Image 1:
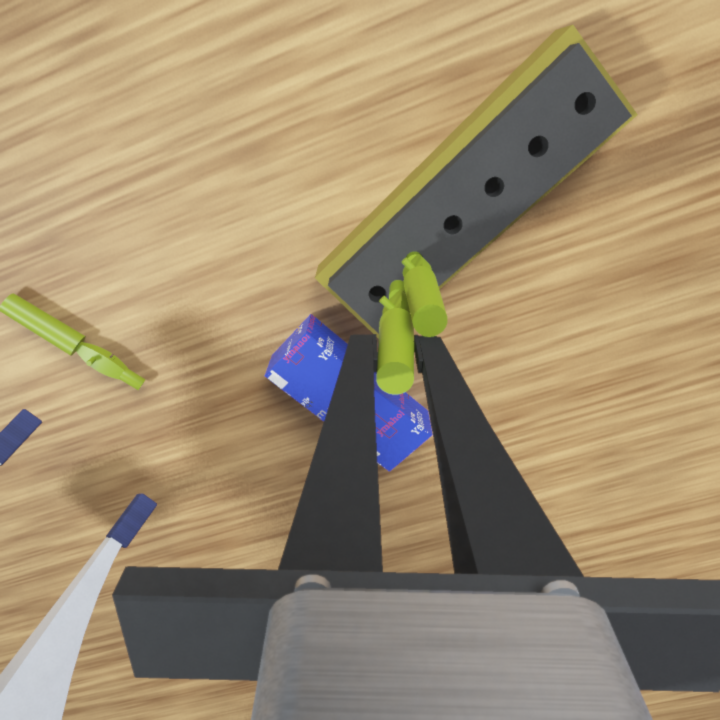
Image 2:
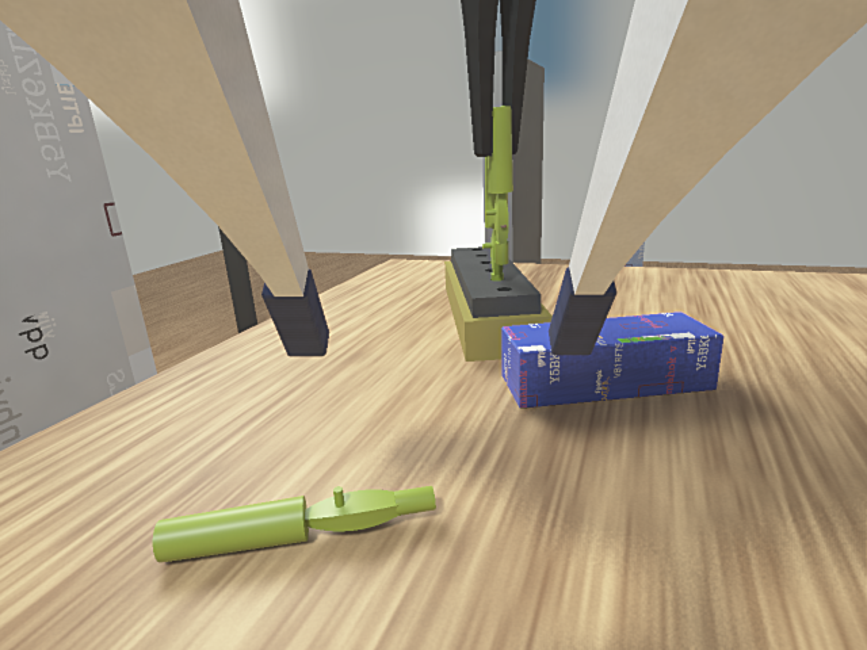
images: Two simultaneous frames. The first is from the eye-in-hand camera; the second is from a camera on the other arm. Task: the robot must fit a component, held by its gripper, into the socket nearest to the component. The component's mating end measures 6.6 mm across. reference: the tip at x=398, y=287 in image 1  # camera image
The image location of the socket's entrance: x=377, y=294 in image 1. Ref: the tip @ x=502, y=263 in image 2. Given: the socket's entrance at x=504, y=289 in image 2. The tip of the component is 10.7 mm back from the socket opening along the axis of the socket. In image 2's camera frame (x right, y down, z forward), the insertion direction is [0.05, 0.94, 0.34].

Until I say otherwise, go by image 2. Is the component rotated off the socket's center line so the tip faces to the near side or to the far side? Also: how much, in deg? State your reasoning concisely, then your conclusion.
If it were straight, the component would be seen about 77° from end-on
It's seen about 74° from end-on
Its rear end leans 77 - 74 = 3° to the near side, so its tip points to the far side
=> 3° to the far side

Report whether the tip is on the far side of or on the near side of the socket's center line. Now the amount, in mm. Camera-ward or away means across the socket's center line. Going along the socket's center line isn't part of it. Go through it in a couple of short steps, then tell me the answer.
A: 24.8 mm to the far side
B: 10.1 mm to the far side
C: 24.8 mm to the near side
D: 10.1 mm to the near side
Image 2: tip at x=502, y=263, socket at x=504, y=289
Image 1: tip at x=398, y=287, socket at x=377, y=294
Let g be the gap along the axis, d the offset away from image 2's camera, and s the offset to the right in image 2
s ≈ -0.9 mm
In image 2 it looks 13.0 mm out along the axis: 0.96 g + 0.27 d = 13.0
In image 1 it looks 8.1 mm across the axis (right is positive): 0.85 d + 0.52 s = 8.1
Solving: g = 10.7 mm, d = 10.1 mm
=> B

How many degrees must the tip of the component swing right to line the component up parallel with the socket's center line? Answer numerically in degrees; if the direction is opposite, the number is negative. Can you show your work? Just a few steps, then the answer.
Tip at x=502, y=263
50 mm back along its center line: x=500, y=158
If it were straight, that would be at x=501, y=158
The difference has a component of 1.2 px left
At about 2.18 px/mm, that's 1.2 / 2.18 = 0.6 mm
Its rear end leans asin(0.6 / 50) = 1° that way, so its tip points right
=> -1

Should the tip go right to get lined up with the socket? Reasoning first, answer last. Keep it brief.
Tip at x=502, y=263, socket at x=504, y=289
Gap along the axis ≈ 10.7 mm
Pushed straight in, it lands at x=502, y=283
Its miss has a component of 1.9 px left
Scale that way ≈ 2.03 px/mm
Offset = 1.9 / 2.03 = 0.9 mm
=> yes

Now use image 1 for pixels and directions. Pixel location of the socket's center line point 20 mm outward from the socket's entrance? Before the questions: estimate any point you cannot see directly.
x=378, y=311

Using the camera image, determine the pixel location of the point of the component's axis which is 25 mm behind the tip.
x=397, y=312

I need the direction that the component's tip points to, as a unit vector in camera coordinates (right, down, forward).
[0.08, -0.46, 0.88]

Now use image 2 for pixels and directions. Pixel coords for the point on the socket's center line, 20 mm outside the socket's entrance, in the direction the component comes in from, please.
x=503, y=248

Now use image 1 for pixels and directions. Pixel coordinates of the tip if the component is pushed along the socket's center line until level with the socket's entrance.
x=396, y=279
